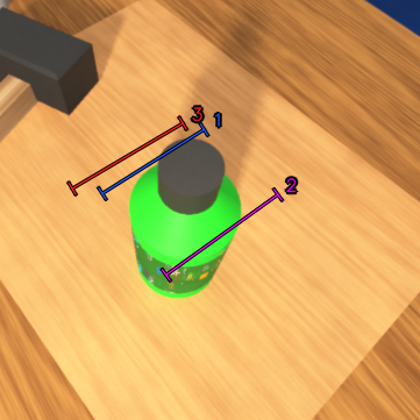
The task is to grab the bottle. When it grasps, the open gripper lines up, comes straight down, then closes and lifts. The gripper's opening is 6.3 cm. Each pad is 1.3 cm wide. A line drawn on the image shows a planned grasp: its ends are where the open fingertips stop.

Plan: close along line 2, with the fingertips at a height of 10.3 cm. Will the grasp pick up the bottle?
No.
